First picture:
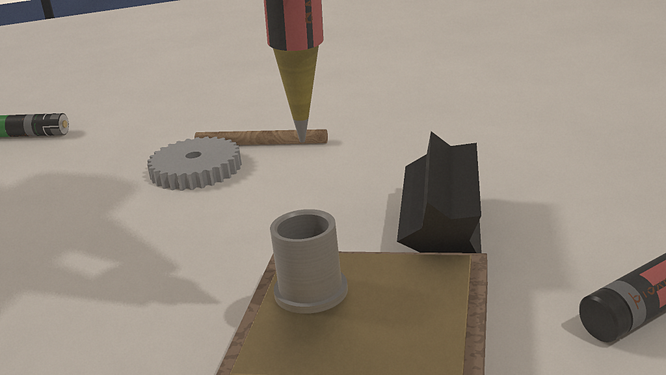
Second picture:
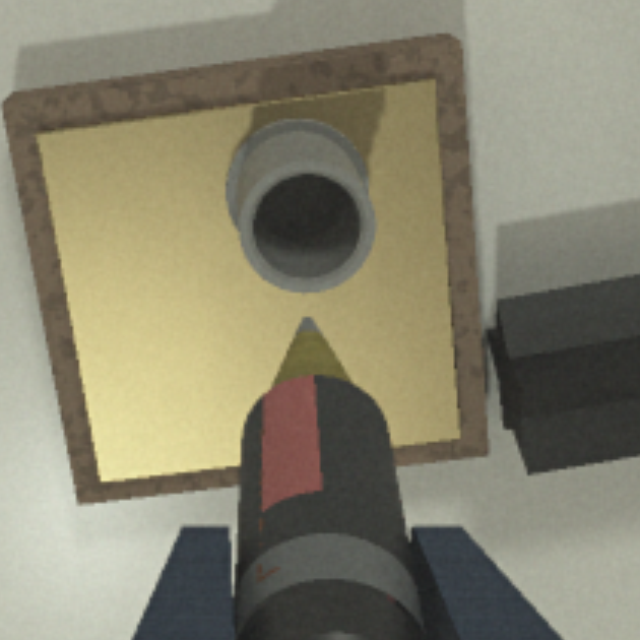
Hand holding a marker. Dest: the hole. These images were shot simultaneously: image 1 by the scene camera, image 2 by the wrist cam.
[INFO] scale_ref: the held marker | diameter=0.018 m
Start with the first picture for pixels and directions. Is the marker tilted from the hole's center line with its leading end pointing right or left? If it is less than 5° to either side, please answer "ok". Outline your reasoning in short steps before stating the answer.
Leading end at (302, 141)
30 mm back along its center line: (296, 58)
If it were straight, that would be at (292, 56)
The difference has a component of 4.3 px right
At about 3.08 px/mm, that's 4.3 / 3.08 = 1.4 mm
Its back end leans asin(1.4 / 30) = 3° that way, so its leading end points left
Final answer: ok

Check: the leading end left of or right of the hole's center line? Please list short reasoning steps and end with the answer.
Leading end at (302, 141), hole at (302, 224)
Gap along the axis ≈ 34.5 mm
Pushed straight in, it lands at (313, 229)
Its miss has a component of 9.8 px right
Scale that way ≈ 2.76 px/mm
Offset = 9.8 / 2.76 = 3.6 mm
Final answer: right

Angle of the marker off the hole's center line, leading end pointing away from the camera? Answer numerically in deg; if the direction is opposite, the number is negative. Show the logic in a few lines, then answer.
If it were straight, the marker would be seen about 67° from end-on
It's seen about 63° from end-on
Its back end leans 67 - 63 = 4° closer to the camera, so its leading end points farther from the camera
Final answer: 4

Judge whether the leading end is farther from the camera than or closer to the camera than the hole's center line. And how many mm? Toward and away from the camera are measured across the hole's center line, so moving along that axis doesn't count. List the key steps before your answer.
The first picture: leading end at (302, 141), hole at (302, 224)
The second picture: leading end at (307, 321), hole at (307, 228)
Let g be the gap along the axis, d the offset away from the first picture's camera, and s the offset to the right in the first picture
s ≈ 3.6 mm
In the first picture it looks 28.3 mm out along the axis: 0.88 g + 0.48 d = 28.3
In the second picture it looks -3.6 mm across the axis (right is positive): 0.99 d + 0.12 s = -3.6
Solving: g = 34.4 mm, d = -4.1 mm
Final answer: 4.1 mm closer
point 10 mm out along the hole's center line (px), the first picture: (299, 200)
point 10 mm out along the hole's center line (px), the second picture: (311, 244)
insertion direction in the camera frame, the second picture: [0.00, -0.33, 0.94]
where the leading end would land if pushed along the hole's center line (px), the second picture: (293, 255)
